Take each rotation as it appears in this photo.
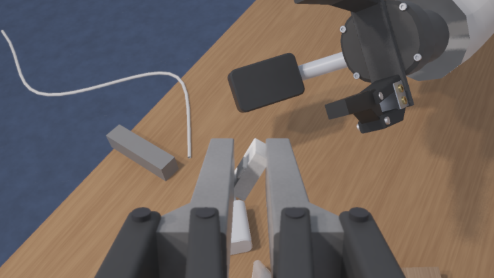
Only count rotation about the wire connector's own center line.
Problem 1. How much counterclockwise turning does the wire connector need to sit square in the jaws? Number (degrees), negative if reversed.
30
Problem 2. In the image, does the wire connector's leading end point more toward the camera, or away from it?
Away
